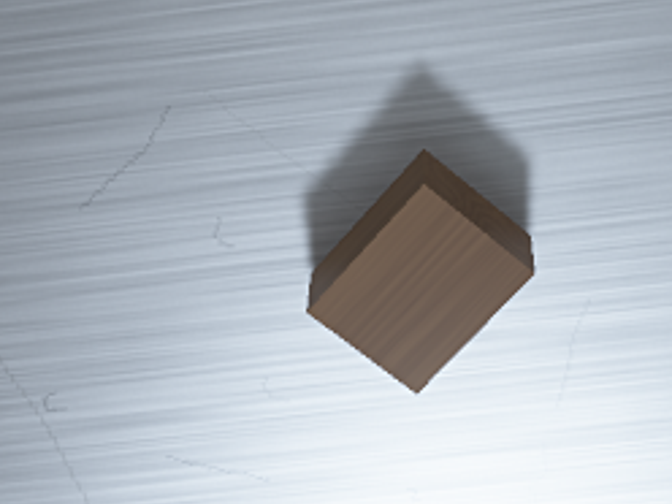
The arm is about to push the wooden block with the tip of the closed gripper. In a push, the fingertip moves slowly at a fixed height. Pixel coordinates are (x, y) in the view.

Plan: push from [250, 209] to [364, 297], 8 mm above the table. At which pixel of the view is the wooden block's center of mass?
[420, 273]

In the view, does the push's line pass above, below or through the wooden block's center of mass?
Below it

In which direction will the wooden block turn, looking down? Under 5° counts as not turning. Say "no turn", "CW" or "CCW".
CCW
